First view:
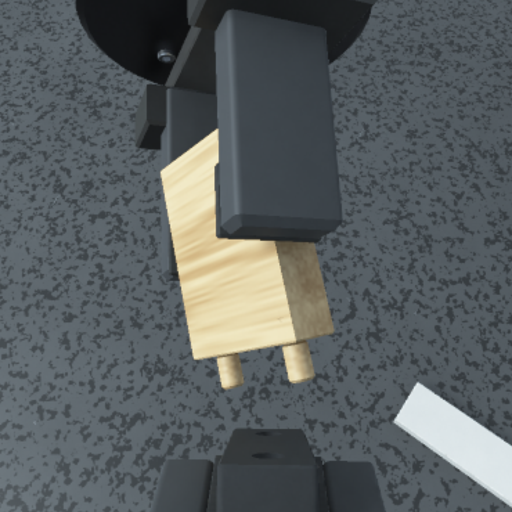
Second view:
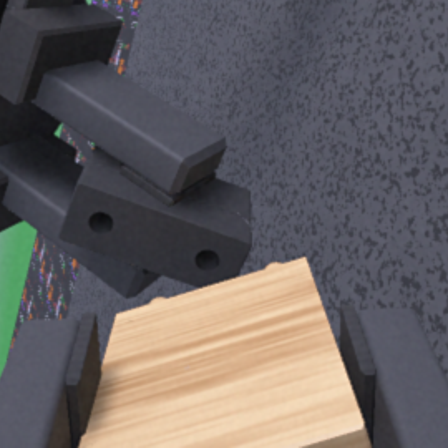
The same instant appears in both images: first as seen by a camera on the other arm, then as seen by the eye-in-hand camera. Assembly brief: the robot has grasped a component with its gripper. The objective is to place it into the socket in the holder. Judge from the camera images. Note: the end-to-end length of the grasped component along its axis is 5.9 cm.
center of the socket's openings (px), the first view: (268, 443)
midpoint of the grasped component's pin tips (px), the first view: (265, 384)
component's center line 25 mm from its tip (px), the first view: (243, 276)
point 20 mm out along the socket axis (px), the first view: (268, 338)
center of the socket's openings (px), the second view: (154, 241)
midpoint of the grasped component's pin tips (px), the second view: (218, 291)
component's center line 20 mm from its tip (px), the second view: (219, 341)
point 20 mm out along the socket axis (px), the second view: (141, 300)
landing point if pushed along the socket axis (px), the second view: (219, 261)
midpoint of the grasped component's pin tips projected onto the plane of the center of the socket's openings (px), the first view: (265, 431)
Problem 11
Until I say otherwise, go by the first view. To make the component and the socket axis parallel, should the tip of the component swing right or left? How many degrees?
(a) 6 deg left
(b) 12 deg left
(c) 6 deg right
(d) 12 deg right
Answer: b
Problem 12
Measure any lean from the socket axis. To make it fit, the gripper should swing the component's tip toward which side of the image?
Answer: Left
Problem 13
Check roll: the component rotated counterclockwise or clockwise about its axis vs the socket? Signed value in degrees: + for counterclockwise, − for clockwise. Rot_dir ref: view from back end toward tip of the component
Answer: +38
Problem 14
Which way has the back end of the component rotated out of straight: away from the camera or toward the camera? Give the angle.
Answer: Toward the camera, 2°
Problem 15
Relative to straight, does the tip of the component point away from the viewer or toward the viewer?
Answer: away
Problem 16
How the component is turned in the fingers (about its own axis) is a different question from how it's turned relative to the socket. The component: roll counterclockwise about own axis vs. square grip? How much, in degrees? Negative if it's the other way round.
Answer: +16
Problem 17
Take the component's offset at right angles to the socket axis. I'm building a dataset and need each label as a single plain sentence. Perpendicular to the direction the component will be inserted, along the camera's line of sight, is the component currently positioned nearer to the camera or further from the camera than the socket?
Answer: It is positioned further from the camera.
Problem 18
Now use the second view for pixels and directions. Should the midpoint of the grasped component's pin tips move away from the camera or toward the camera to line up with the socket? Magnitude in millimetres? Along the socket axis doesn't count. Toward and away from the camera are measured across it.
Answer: 3.1 mm toward
